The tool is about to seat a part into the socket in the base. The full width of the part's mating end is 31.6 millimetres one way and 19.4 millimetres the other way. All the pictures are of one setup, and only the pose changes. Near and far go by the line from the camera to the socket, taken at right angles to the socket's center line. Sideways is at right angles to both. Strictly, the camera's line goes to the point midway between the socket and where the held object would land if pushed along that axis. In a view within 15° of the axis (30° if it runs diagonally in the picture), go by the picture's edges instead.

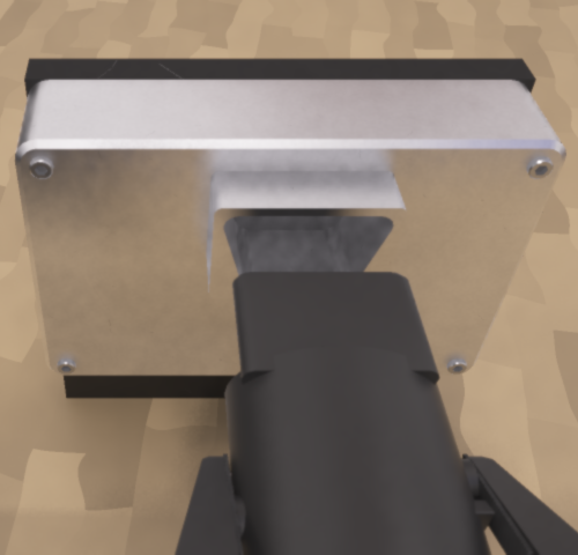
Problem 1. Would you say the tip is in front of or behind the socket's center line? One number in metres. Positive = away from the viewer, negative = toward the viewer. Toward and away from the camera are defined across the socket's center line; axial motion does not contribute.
0.0000

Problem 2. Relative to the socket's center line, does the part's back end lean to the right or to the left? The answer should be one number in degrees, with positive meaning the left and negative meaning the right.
0

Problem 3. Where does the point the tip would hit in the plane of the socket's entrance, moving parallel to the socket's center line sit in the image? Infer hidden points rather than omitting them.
[303, 255]

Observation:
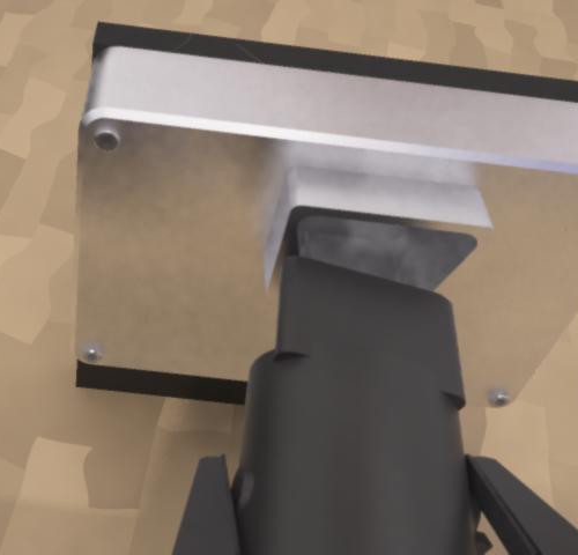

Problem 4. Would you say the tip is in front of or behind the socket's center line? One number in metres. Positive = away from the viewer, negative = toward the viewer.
0.0039

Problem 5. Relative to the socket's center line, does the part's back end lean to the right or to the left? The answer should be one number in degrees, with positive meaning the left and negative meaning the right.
6

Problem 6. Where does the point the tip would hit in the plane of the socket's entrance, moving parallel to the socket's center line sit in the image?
[347, 285]

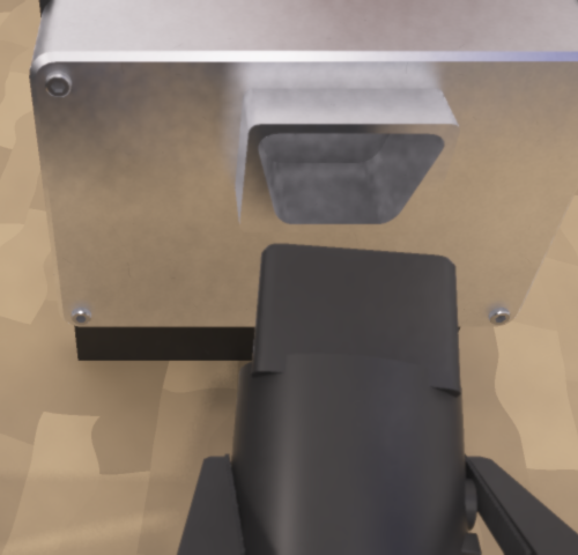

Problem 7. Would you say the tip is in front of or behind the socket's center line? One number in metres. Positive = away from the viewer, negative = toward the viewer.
0.0071

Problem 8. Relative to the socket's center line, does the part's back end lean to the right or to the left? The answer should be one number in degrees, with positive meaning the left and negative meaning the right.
14

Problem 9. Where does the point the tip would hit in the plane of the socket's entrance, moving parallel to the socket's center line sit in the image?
[335, 214]
